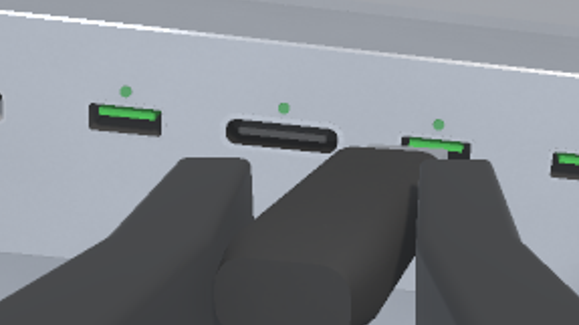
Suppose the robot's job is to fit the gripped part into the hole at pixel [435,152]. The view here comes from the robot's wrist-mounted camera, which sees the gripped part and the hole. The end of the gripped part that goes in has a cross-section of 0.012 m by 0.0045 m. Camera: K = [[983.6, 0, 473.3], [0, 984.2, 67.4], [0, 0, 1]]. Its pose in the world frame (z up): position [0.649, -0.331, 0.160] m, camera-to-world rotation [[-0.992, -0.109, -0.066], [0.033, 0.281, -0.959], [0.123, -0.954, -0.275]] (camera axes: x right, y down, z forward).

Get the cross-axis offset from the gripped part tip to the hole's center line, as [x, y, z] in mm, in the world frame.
[-5.0, 0.0, -9.2]

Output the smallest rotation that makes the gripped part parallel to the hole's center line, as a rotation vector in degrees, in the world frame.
[-5, 0, 12]

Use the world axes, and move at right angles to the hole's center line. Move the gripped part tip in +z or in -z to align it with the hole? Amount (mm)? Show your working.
Move right ≈ 4.3 mm, along [-1.00, 0.00, 0.07]
Move away from the camera ≈ 9.5 mm, along [-0.07, 0.00, -1.00]
z: 4.3 × 0.07 + 9.5 × -1.0 = -9.2 mm
Answer: -z, 9.2 mm

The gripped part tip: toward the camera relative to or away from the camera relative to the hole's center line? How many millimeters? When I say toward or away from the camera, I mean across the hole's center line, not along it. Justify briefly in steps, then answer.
Tip at (408, 160), hole at (435, 152)
Gap along the axis ≈ 28.5 mm
Pushed straight in, it lands at (413, 100)
Its miss has a component of 50.9 px toward the camera
Scale that way ≈ 5.34 px/mm
Offset = 50.9 / 5.34 = 9.5 mm
Answer: Toward, 9.5 mm

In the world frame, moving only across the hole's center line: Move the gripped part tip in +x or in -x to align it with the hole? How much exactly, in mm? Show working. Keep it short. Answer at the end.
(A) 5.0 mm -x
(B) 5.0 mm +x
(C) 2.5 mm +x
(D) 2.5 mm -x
Move right ≈ 4.3 mm, along [-1.00, 0.00, 0.07]
Move away from the camera ≈ 9.5 mm, along [-0.07, 0.00, -1.00]
x: 4.3 × -1.0 + 9.5 × -0.07 = -5.0 mm
Answer: A

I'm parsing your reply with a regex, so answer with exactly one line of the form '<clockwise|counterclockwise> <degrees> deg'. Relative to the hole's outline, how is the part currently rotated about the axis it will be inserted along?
counterclockwise 6 deg

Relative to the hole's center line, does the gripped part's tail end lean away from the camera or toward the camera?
Toward

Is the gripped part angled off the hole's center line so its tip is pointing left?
No

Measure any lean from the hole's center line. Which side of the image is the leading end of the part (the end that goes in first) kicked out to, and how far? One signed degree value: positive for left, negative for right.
-12°
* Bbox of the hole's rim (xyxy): [398, 135, 471, 168]
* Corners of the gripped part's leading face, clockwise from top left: (368, 143), (448, 148), (447, 178), (368, 172)
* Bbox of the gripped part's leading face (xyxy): [368, 143, 448, 178]
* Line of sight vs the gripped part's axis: 20°
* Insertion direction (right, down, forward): [-0.03, -0.28, 0.96]
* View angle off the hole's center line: 21°
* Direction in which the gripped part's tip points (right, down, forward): [0.17, -0.17, 0.97]
